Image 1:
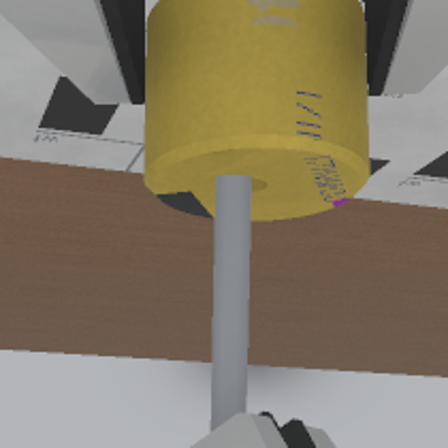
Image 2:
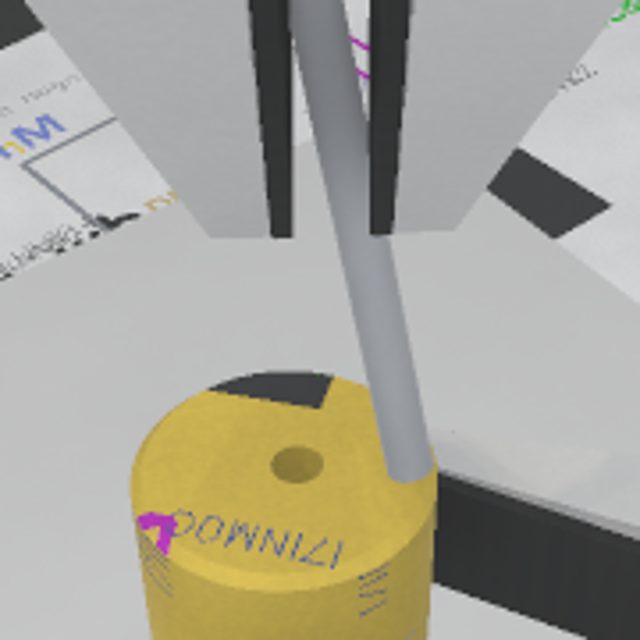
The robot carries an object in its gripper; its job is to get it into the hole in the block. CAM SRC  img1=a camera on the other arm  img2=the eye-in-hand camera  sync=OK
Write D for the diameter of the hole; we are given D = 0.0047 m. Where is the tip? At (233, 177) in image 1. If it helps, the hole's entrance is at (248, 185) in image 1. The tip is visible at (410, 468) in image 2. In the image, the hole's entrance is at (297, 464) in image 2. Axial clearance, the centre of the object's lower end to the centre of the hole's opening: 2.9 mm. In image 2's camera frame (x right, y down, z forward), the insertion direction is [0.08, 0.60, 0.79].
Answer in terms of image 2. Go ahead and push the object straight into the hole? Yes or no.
No. Swing the object's rear end 10.9° right and 7.8° towards the camera, pivoting on its tip. Move the object 9.8 mm left and 3.5 mm away from the camera. Then slide it straight in.
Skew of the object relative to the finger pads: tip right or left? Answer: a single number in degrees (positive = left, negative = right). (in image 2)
-10.8
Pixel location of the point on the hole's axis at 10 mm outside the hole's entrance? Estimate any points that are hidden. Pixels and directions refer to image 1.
(248, 264)
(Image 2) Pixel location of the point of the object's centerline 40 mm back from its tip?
(316, 13)
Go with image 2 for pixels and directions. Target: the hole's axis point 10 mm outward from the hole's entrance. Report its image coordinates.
(294, 379)
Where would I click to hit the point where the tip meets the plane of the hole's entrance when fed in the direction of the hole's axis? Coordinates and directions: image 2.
(409, 491)
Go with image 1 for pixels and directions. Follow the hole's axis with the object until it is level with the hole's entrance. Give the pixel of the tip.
(233, 153)
